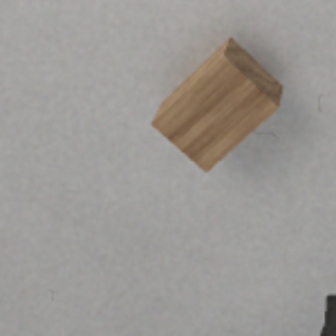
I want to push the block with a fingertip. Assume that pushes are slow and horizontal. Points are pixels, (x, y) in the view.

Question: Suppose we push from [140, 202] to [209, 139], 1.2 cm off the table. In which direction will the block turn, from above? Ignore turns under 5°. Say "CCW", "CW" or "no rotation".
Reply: CCW
